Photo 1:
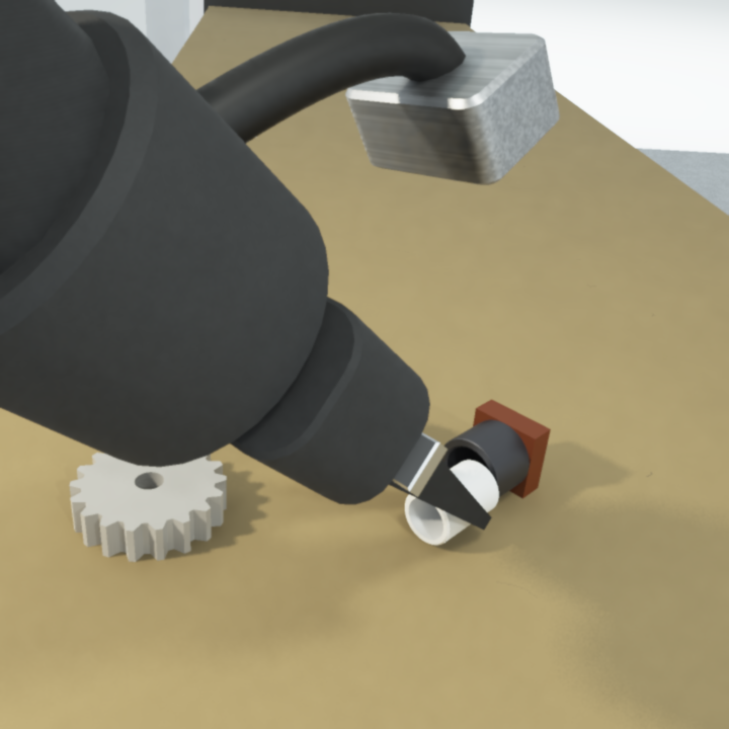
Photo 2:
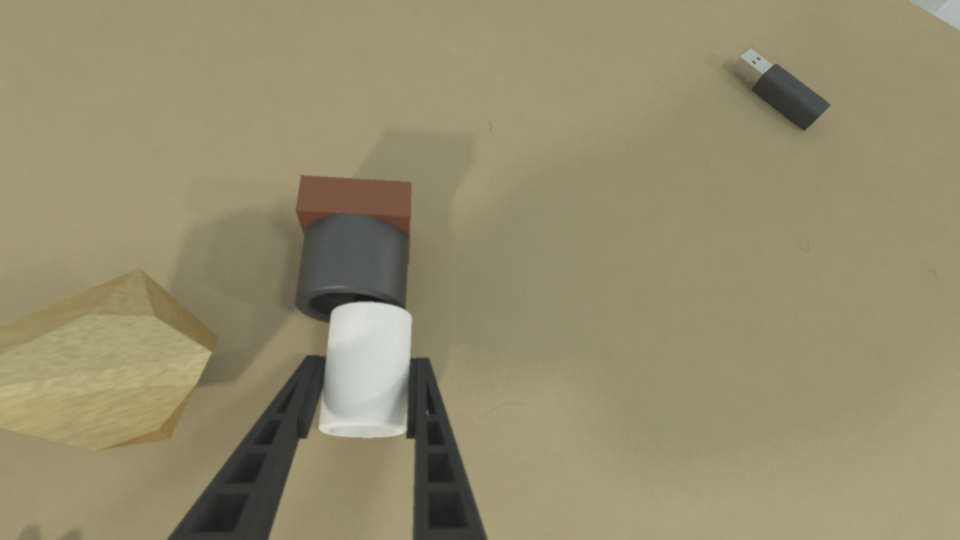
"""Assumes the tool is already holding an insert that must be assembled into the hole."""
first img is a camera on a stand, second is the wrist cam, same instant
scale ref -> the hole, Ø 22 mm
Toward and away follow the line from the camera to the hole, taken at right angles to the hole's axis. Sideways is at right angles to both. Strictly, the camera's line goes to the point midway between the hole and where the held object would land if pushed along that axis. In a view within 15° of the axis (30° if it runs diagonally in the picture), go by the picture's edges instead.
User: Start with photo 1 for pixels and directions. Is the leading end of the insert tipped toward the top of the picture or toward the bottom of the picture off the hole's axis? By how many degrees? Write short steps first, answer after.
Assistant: Leading end at [475, 485]
30 mm back along its center line: [426, 518]
If it were straight, that would be at [426, 518]
The difference has a component of 0.0 px toward the bottom of the picture
At about 2.74 px/mm, that's 0.0 / 2.74 = 0.0 mm
Its rear end leans asin(0.0 / 30) = 0° that way
Answer: 0°

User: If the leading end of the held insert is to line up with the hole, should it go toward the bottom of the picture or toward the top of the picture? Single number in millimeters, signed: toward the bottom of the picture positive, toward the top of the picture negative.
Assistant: -5.9

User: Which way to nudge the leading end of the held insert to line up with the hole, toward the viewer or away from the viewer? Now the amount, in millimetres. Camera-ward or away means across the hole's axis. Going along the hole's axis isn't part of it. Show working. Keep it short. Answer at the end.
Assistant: Photo 1: leading end at [475, 485], hole at [467, 473]
Photo 2: leading end at [371, 316], hole at [351, 308]
Let g be the gap along the axis, d the offset away from photo 1's camera, and s the offset downward in photo 1
s ≈ 5.9 mm
In photo 1 it looks 0.0 mm out along the axis: 0.73 g + 0.69 d - 0.01 s = 0.0
In photo 2 it looks 1.8 mm out along the axis: 0.94 g + 0.31 d + 0.17 s = 1.8
Solving: g = 1.3 mm, d = -1.2 mm
Answer: away, 1.2 mm

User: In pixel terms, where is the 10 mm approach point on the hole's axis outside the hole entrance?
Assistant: [451, 483]

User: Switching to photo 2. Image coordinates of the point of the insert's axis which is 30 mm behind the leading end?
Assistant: [363, 428]

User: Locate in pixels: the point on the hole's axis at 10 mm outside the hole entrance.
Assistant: [347, 344]

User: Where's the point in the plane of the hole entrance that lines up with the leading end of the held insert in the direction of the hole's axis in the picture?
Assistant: [372, 312]

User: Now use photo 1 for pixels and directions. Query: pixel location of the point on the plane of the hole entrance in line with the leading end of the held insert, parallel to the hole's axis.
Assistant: [477, 484]
